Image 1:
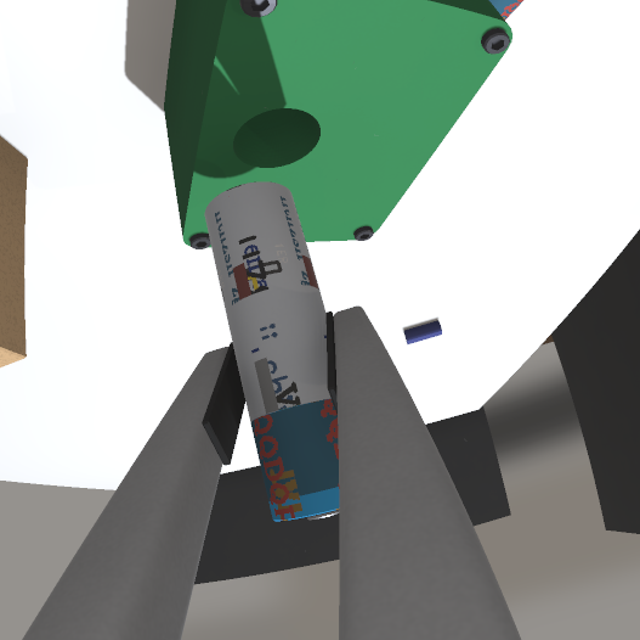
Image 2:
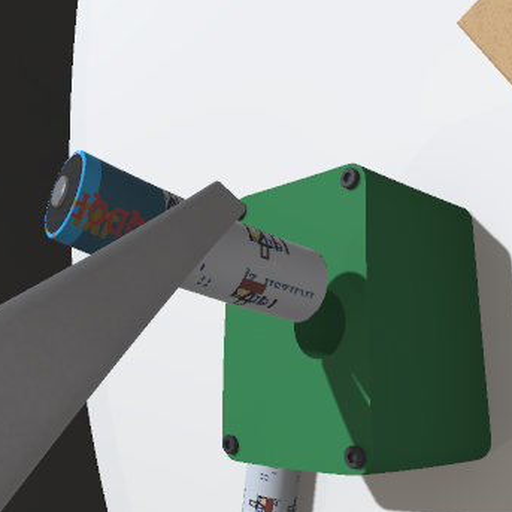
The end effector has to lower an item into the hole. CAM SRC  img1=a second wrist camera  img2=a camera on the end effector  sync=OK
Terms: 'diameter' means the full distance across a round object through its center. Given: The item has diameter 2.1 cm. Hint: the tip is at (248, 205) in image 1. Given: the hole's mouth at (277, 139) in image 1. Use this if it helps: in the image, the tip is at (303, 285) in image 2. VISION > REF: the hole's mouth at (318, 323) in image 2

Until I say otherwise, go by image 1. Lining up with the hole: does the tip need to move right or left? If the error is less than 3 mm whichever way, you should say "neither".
Right
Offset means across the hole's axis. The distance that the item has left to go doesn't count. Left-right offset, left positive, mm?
10.6 mm
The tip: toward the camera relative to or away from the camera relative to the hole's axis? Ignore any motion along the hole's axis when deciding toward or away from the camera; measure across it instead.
Away
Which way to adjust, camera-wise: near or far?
Near.
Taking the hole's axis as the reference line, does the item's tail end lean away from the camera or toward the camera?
Away
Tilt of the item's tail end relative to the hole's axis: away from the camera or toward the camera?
Away
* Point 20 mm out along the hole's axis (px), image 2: (265, 313)
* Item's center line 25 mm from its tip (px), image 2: (226, 260)
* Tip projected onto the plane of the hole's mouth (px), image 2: (338, 293)
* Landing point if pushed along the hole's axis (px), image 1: (238, 162)
